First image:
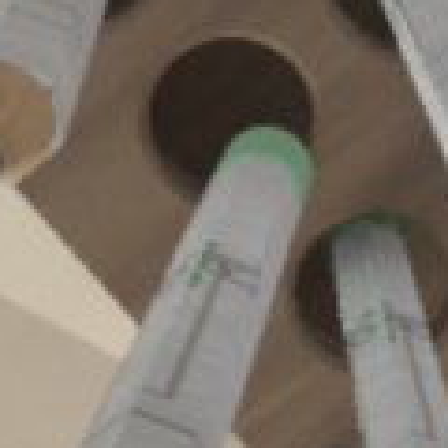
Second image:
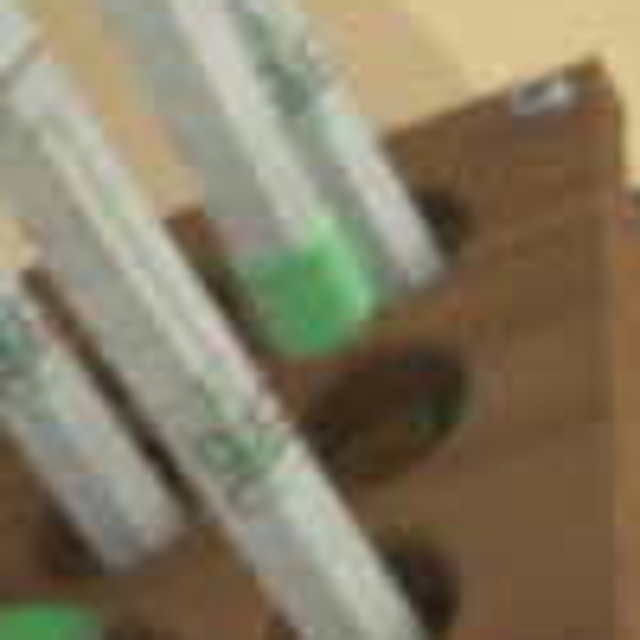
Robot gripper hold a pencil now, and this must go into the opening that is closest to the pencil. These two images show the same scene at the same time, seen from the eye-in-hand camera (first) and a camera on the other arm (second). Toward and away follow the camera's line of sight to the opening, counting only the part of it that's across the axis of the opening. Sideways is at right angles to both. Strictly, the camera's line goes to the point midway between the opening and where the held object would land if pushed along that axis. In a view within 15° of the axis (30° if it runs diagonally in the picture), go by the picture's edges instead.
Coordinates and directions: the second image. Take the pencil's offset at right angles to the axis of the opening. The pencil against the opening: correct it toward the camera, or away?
toward the camera
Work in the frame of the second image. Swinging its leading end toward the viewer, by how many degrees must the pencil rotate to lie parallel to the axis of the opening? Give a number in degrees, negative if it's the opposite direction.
+6
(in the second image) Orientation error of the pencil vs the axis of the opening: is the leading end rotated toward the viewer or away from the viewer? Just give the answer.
away
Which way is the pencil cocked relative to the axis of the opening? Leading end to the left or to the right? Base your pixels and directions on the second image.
left
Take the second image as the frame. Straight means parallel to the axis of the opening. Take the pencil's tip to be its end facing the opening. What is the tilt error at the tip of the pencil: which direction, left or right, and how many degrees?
Left, 3°
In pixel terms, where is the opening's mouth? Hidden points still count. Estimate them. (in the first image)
x=230, y=122
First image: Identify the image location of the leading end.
x=267, y=168
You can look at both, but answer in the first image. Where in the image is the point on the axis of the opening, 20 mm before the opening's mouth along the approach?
x=231, y=174
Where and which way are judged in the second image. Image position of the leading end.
x=324, y=326
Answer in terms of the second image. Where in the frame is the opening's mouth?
x=367, y=417
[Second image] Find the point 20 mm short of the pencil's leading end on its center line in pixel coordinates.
x=227, y=136
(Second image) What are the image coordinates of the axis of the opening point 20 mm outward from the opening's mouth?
x=249, y=228
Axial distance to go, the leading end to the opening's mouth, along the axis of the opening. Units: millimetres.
6 mm
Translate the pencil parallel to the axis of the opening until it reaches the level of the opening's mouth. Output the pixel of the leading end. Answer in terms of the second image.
x=360, y=384
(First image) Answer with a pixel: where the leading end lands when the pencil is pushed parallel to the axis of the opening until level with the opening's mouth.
x=266, y=151
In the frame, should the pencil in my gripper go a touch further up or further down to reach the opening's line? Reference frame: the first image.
up
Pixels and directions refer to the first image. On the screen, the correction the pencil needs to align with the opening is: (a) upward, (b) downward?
(a) upward
